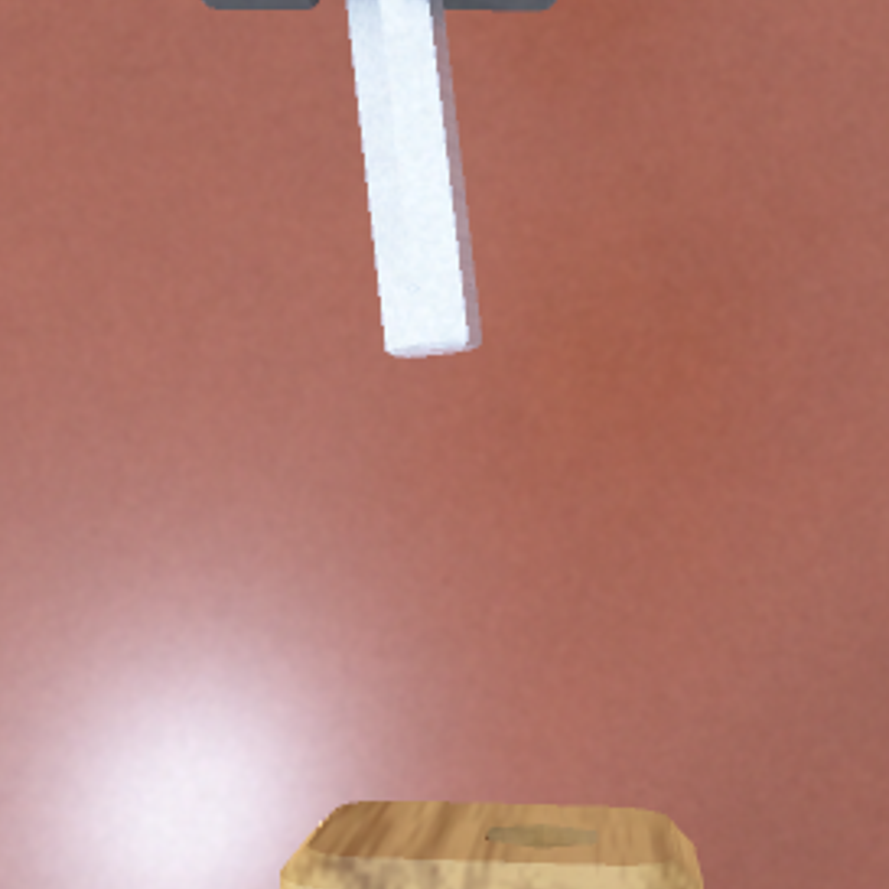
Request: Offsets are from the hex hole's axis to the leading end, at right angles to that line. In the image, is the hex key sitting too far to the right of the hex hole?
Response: No

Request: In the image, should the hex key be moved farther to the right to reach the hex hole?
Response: Yes

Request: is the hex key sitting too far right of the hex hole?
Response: no

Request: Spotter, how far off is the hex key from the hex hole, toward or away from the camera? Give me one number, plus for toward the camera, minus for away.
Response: -23 mm

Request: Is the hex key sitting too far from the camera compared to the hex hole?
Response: Yes

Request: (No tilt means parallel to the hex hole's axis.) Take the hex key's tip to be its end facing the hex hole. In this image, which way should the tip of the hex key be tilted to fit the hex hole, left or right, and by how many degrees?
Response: Left, 8 degrees

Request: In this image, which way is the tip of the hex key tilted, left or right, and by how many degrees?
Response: Right, 8 degrees

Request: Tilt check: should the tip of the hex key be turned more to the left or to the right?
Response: left
